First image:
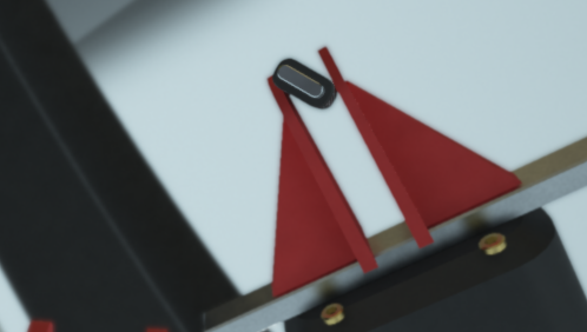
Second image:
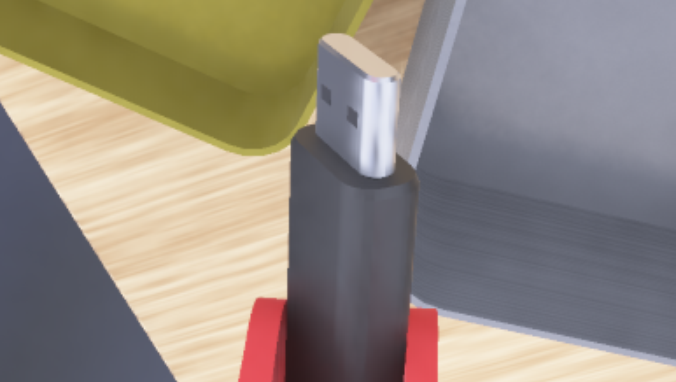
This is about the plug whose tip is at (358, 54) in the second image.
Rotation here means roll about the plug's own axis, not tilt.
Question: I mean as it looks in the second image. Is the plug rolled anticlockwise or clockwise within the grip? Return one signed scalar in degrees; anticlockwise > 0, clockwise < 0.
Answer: 31
